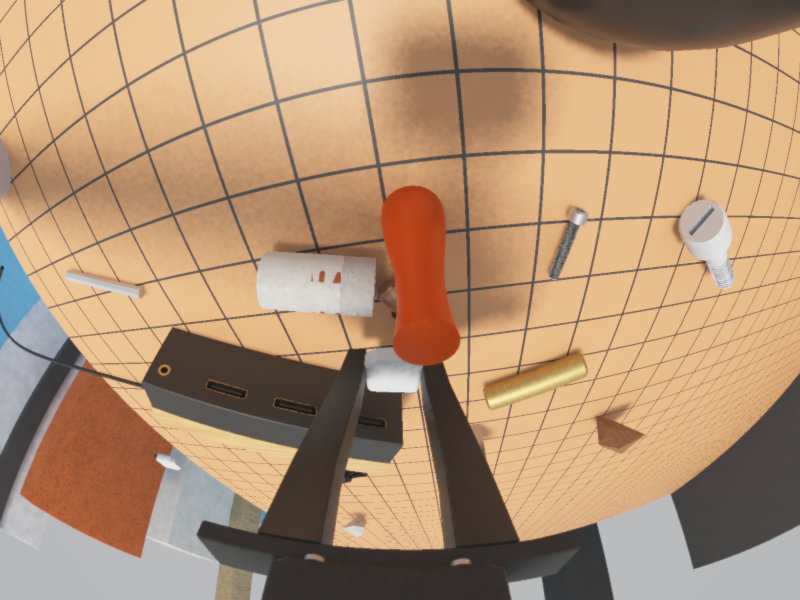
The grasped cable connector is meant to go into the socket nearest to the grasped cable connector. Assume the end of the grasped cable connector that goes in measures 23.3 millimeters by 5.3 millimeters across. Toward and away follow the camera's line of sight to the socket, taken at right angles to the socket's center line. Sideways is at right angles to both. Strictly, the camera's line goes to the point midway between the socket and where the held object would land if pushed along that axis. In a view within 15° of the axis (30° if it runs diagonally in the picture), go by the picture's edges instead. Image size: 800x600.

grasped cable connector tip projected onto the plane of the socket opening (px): (379, 412)

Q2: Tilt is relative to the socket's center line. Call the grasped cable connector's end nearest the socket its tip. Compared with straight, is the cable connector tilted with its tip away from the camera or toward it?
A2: It's tilted with its tip away from the camera.

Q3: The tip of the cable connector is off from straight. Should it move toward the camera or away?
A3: toward
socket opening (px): (365, 420)

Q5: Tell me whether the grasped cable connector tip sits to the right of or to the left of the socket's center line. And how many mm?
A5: 5 mm right
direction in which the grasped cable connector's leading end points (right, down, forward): [-0.04, 0.63, 0.77]
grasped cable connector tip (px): (392, 388)

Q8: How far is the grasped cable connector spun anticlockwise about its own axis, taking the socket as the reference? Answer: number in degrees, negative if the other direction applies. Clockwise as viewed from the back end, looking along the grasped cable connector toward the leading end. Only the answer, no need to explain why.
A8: 0

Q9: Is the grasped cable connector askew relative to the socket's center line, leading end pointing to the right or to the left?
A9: right

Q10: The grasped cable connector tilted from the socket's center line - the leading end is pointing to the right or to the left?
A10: right
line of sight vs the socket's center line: 32°
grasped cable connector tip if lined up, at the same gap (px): (377, 396)

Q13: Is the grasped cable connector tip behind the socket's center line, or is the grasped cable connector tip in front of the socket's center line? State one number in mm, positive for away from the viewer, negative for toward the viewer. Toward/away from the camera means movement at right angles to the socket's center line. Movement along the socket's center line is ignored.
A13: 10
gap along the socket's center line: 26 mm
